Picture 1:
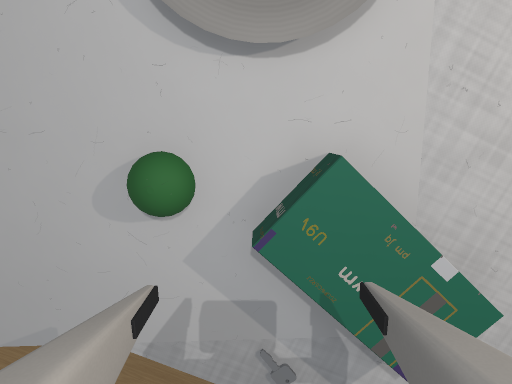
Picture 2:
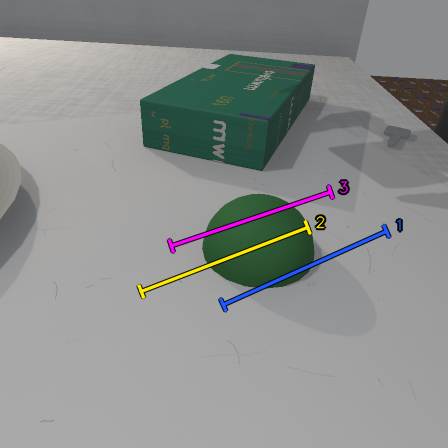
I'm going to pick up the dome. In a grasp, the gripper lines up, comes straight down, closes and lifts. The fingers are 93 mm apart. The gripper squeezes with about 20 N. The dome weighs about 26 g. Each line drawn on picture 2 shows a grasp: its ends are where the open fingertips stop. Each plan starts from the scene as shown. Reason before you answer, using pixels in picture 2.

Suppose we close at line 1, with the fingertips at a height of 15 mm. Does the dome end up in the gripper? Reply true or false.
Open fingertips: [223, 304] and [386, 231]
Way in: clear.
Between the pads: nothing. They close 7 mm to the side of it.
Answer: false

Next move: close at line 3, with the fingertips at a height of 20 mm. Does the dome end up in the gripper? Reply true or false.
Open fingertips: [171, 245] and [330, 192]
Way in: clear.
The fingers overlap it by 8 mm from their tips.
They meet a corner or a slope.
That's too steep for friction to hold.
Answer: false
